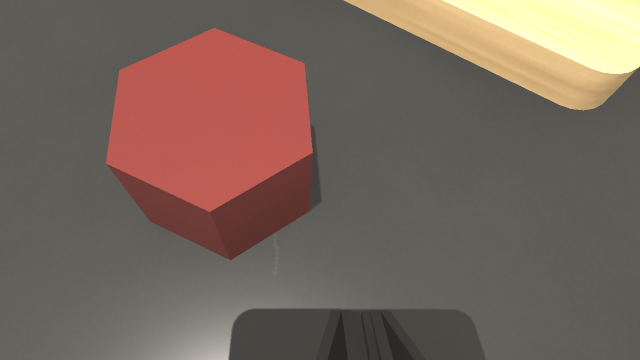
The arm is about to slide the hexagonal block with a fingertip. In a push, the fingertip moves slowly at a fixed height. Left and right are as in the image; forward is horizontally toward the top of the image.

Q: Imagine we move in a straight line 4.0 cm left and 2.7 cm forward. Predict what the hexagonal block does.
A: It slides, and turns clockwise by about 45° (seen from above).
